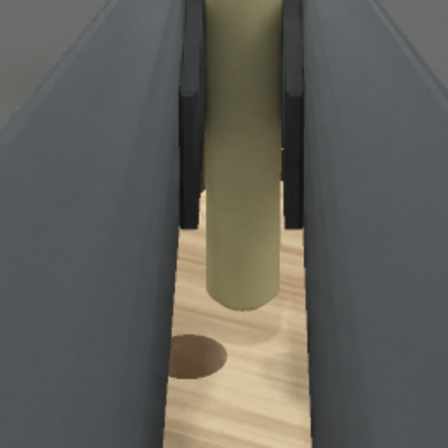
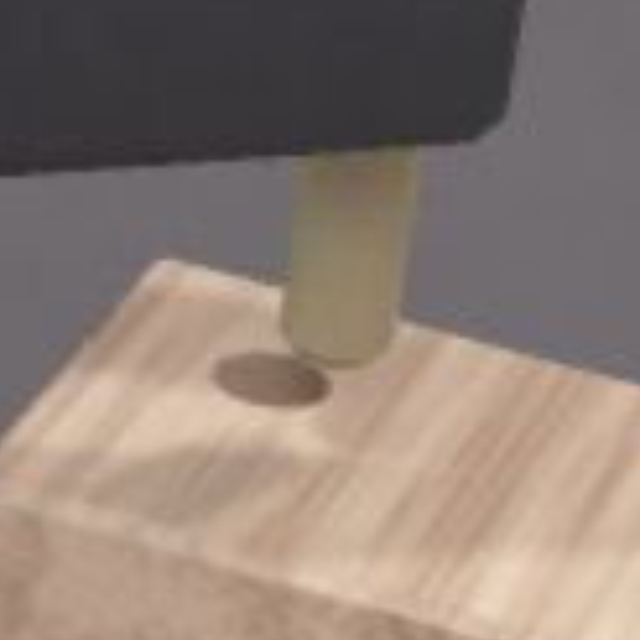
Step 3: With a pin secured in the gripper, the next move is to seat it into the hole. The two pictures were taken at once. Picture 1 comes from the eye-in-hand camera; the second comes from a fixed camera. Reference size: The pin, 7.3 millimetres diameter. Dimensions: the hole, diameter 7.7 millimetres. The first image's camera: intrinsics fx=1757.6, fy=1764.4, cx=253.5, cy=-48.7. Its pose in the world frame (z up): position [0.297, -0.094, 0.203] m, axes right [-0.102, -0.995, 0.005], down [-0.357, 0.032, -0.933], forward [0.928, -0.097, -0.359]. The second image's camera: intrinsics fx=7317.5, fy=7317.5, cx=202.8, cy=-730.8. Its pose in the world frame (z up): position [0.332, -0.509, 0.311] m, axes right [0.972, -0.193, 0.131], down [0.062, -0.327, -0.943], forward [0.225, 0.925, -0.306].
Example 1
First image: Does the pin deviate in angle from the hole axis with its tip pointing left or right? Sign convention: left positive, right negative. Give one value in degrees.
0.0

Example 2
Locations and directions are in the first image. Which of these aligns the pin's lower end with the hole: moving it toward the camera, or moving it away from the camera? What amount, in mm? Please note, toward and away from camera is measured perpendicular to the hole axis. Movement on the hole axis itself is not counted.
toward, 3 mm

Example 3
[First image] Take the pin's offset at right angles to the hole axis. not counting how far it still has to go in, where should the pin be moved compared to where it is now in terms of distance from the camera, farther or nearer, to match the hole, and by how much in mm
nearer, 3 mm

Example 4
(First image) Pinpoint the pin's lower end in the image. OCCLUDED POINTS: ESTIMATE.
[242, 297]

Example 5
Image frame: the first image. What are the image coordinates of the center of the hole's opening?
[188, 356]

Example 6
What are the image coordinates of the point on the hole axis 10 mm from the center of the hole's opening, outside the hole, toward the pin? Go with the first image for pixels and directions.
[187, 268]

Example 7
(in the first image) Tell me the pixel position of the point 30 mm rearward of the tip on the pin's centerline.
[243, 18]

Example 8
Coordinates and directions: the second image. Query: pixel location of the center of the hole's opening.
[271, 380]

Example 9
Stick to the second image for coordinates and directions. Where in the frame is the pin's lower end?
[332, 351]

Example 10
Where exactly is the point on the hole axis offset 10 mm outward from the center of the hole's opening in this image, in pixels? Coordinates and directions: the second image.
[292, 238]

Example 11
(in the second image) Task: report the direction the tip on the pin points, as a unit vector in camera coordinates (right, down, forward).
[-0.13, 0.94, 0.31]

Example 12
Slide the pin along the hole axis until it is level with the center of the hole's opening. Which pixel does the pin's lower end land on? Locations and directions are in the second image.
[321, 423]

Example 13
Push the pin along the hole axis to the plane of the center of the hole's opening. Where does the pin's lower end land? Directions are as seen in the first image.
[242, 341]

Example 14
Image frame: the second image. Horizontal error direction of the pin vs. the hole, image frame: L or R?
R
